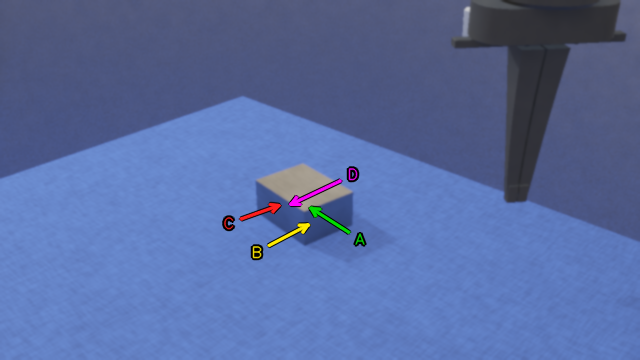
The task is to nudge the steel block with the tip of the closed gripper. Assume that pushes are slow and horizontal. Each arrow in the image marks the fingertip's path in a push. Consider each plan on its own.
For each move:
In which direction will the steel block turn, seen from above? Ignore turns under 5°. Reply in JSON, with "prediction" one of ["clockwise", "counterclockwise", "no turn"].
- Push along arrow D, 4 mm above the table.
{"prediction": "counterclockwise"}
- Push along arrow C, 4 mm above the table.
{"prediction": "clockwise"}
